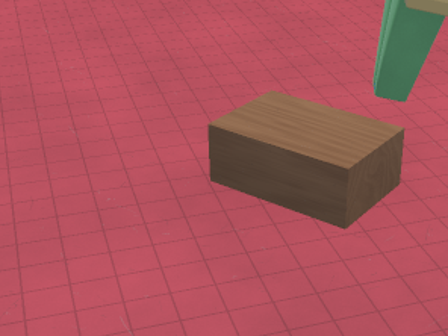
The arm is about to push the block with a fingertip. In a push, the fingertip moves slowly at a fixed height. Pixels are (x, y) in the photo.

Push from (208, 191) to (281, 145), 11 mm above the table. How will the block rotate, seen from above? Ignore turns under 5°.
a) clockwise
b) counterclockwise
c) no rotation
a
